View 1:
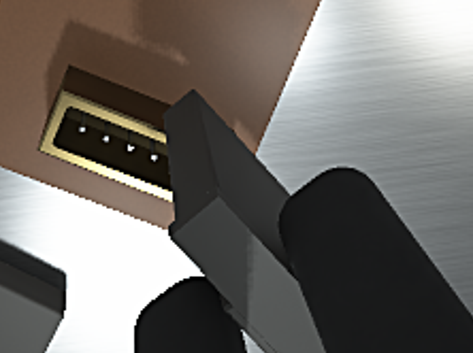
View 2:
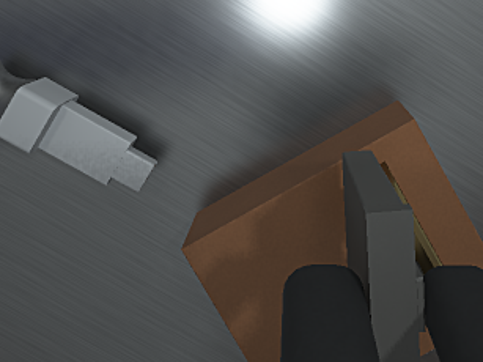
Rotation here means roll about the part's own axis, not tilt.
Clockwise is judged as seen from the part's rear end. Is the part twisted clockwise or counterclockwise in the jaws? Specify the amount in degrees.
4.1° counterclockwise
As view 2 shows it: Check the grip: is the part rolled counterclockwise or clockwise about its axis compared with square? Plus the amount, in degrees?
4.1° counterclockwise
